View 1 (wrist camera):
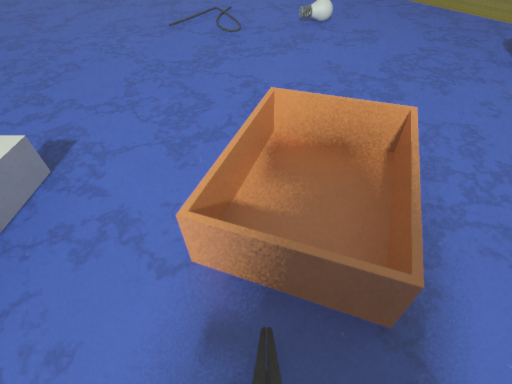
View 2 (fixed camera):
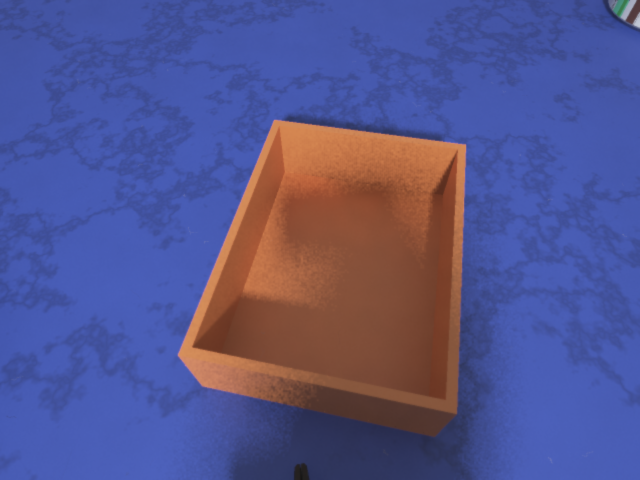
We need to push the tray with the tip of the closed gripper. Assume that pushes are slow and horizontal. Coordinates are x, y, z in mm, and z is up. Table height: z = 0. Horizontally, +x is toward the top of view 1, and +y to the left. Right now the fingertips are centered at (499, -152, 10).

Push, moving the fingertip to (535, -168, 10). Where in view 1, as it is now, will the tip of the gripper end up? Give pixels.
(297, 259)

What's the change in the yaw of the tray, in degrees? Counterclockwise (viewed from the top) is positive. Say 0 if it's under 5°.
0
